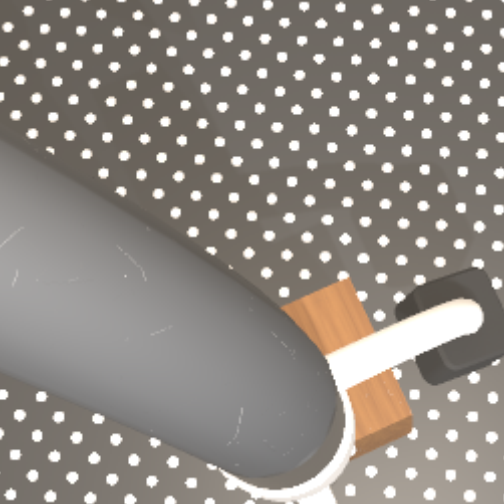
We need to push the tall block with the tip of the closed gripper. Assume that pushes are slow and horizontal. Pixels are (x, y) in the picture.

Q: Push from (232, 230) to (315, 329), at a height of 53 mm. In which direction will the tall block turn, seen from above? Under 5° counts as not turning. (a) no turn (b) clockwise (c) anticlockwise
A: a
